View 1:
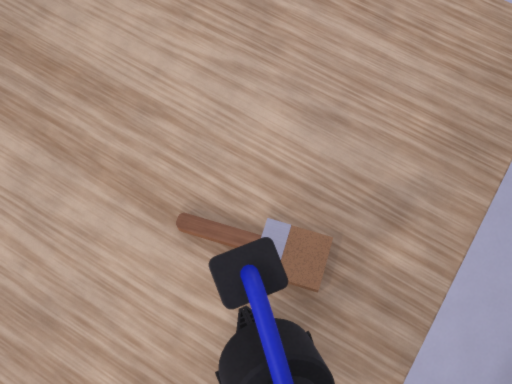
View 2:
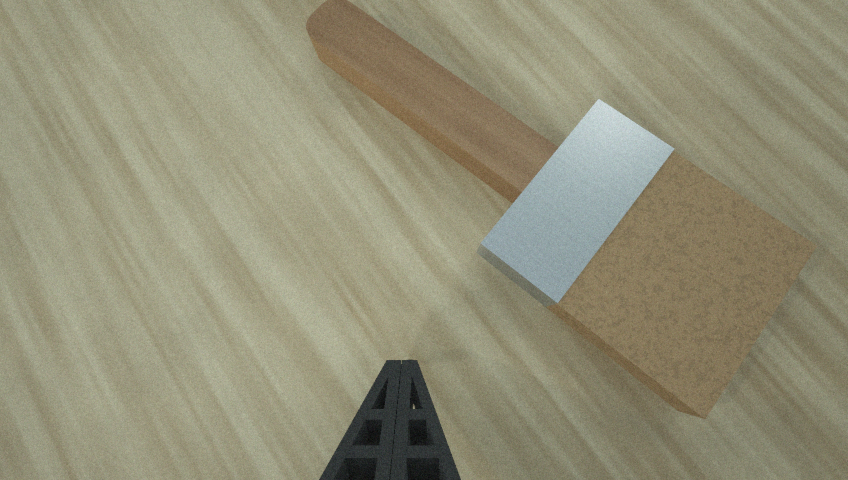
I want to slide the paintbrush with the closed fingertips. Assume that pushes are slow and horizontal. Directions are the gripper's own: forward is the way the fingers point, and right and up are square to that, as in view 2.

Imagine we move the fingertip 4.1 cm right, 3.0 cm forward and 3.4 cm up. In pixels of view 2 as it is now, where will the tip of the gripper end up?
[542, 209]

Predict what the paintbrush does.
It slides along with almost no turn.
